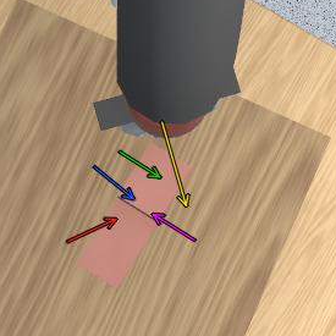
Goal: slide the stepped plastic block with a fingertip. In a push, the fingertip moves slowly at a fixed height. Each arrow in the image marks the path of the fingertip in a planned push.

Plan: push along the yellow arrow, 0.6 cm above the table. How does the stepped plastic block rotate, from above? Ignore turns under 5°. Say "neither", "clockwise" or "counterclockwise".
clockwise
